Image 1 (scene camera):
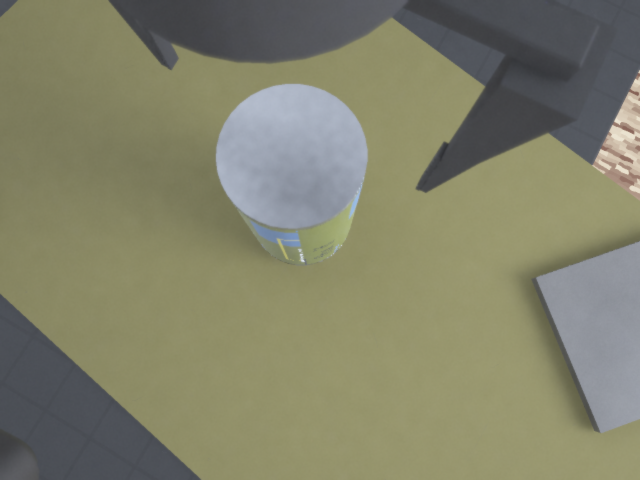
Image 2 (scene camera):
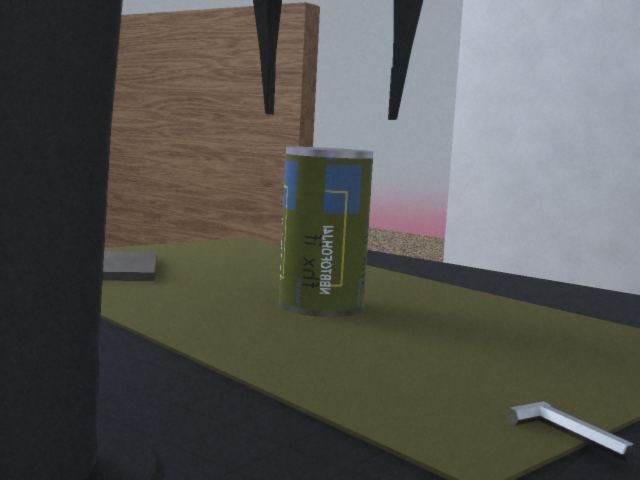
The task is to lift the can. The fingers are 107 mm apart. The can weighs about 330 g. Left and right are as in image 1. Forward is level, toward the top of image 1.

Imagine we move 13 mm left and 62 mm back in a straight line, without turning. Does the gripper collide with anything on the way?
No.
